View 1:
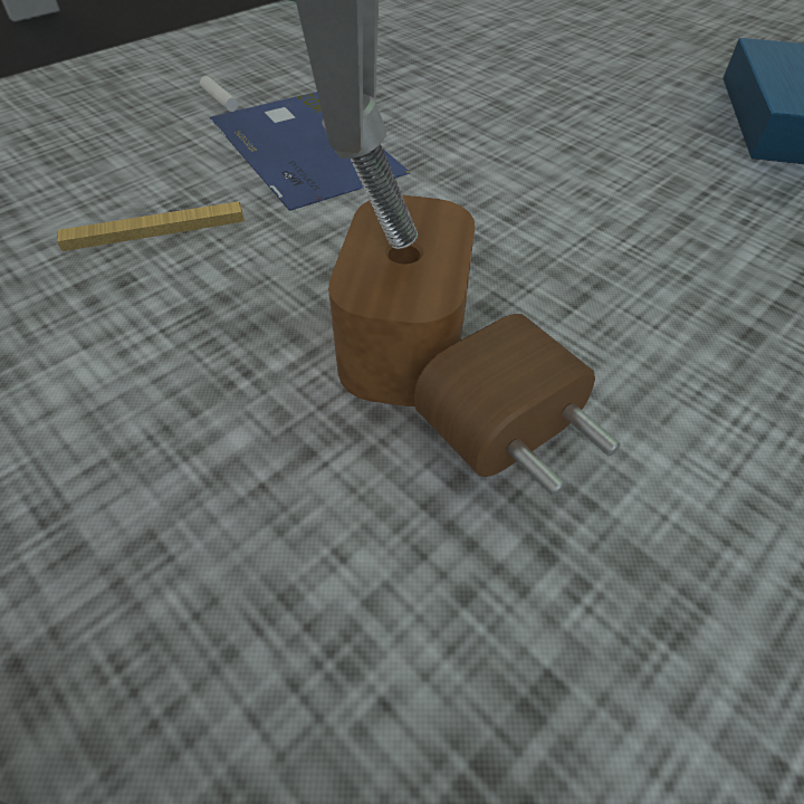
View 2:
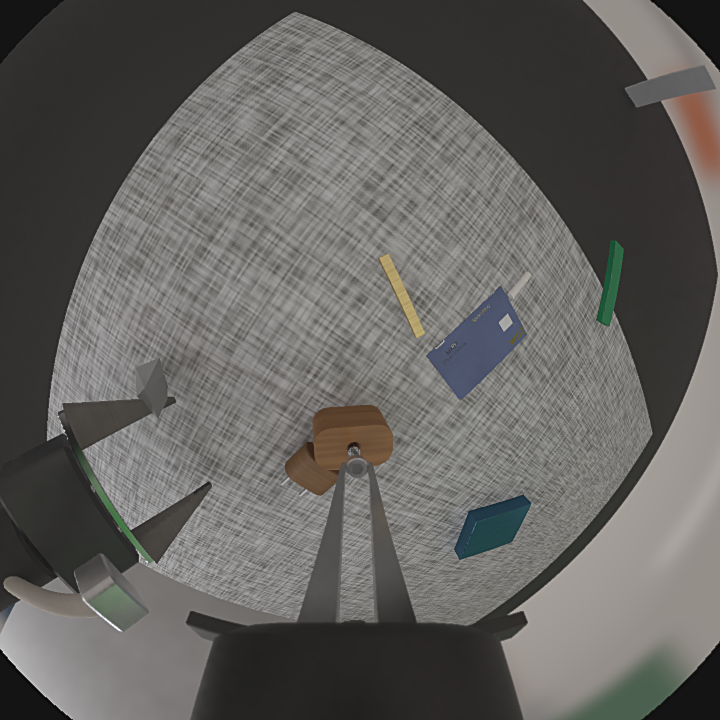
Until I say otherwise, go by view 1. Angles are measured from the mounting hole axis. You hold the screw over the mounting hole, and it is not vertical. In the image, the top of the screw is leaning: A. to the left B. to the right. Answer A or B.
A
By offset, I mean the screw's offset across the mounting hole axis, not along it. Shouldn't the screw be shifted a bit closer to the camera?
No
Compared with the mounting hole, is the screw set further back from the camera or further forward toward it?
Further forward
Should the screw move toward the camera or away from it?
away
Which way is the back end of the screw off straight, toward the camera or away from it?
Toward the camera, by 2.6°.
